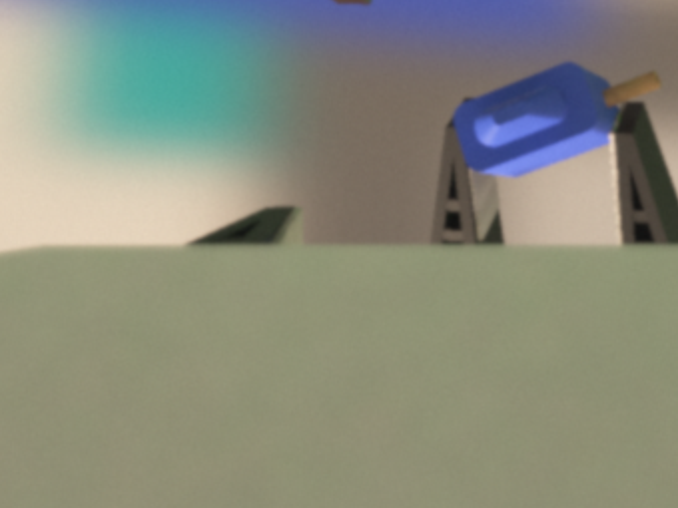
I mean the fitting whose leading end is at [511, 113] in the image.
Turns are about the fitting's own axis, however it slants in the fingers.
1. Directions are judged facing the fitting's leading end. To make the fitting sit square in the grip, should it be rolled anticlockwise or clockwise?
Clockwise
